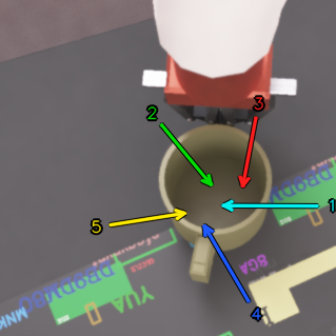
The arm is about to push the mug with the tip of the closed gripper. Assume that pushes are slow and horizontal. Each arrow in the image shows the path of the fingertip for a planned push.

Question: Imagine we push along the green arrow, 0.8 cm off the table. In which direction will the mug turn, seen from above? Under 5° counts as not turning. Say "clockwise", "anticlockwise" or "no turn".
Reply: clockwise
